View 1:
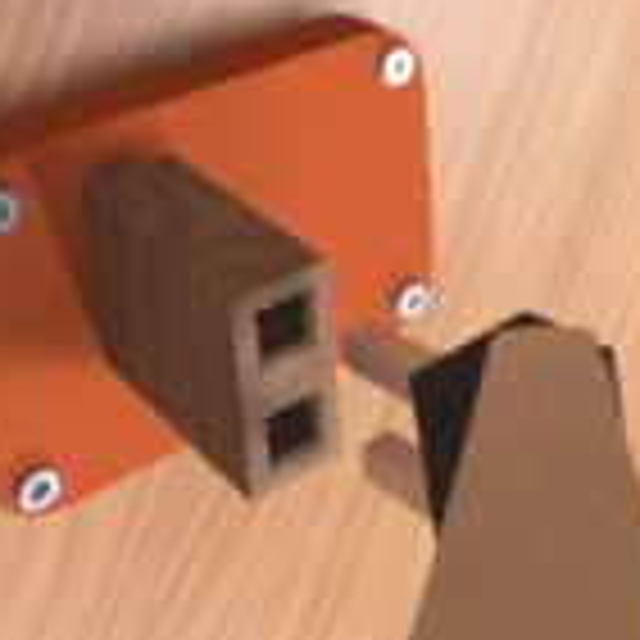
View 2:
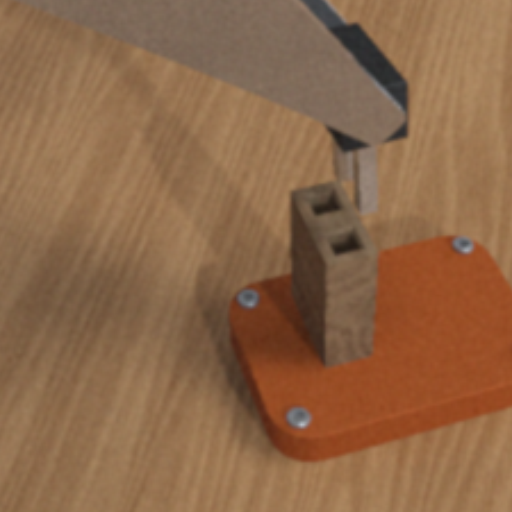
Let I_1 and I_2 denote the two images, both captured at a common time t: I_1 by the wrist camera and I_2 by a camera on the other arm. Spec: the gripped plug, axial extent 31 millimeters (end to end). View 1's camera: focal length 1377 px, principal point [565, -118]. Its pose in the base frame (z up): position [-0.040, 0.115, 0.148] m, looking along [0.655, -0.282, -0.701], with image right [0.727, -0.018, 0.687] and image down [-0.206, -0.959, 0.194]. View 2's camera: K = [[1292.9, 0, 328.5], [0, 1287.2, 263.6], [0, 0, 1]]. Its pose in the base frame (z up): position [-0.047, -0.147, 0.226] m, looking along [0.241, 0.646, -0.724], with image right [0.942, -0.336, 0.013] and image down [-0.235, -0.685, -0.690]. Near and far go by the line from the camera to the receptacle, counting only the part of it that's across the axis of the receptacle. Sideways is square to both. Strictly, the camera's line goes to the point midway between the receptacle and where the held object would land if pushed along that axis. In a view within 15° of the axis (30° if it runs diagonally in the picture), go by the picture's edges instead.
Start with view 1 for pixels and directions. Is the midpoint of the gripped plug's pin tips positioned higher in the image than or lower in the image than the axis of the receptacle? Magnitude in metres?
Higher, 0.0033 m

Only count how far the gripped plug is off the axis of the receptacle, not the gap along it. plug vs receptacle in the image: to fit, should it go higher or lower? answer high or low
low

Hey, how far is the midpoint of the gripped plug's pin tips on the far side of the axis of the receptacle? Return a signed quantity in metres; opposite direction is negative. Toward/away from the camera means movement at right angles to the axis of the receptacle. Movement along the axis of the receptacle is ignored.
0.0030

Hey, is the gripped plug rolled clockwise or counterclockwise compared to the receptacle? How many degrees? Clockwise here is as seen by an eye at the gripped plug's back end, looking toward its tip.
Counterclockwise, 1 degree

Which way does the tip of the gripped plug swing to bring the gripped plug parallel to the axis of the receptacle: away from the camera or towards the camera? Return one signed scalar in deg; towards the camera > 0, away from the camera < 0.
7

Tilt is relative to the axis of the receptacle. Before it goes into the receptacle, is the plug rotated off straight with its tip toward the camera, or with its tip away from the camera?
It's rotated with its tip away from the camera.
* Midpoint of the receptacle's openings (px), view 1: [289, 381]
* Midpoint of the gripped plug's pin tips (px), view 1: [368, 398]
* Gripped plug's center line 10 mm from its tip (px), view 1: [428, 434]
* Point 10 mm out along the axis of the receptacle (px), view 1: [346, 428]
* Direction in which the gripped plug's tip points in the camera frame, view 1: [-0.67, -0.06, 0.74]
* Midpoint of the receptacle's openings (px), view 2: [333, 221]
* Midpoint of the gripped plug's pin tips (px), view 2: [355, 191]
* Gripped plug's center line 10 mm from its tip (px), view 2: [353, 150]
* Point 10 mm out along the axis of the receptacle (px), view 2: [333, 185]
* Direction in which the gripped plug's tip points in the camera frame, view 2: [0.05, 0.78, 0.63]
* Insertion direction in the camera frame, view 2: [-0.01, 0.69, 0.72]
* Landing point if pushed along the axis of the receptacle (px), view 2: [354, 217]
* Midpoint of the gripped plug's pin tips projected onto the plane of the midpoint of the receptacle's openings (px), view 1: [326, 366]

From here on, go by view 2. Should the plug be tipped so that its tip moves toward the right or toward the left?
Its tip should move toward the left.

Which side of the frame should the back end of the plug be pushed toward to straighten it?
Right
